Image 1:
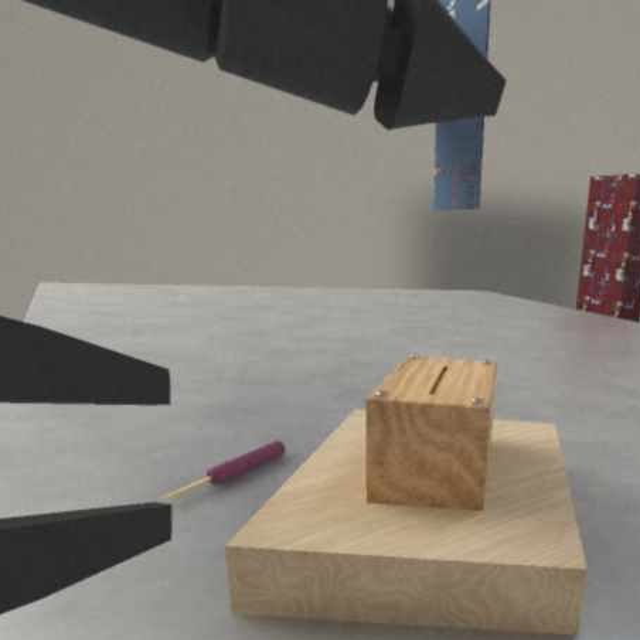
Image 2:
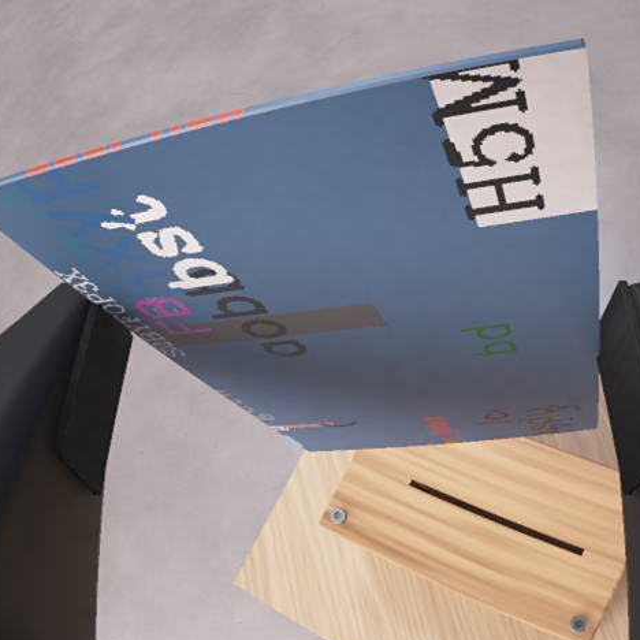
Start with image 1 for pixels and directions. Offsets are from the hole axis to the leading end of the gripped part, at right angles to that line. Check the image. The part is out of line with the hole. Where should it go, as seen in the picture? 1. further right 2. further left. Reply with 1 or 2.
2
